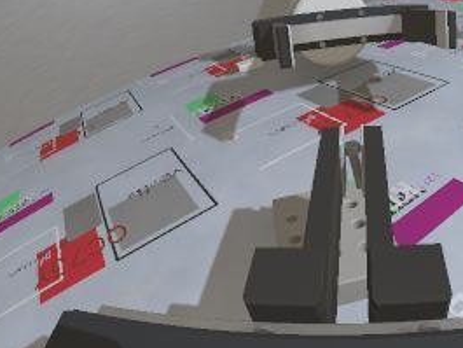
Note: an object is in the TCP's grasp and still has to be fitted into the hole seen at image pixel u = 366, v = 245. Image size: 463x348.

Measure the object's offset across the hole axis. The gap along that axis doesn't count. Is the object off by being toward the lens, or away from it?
Away from the lens, 11 mm.
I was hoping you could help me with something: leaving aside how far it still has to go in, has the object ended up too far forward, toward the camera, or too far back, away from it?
back
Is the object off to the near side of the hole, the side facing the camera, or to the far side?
far
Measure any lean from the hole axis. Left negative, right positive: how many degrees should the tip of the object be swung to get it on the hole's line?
-5°
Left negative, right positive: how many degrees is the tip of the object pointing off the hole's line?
5°
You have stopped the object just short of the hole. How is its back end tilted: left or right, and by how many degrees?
Left, 5°
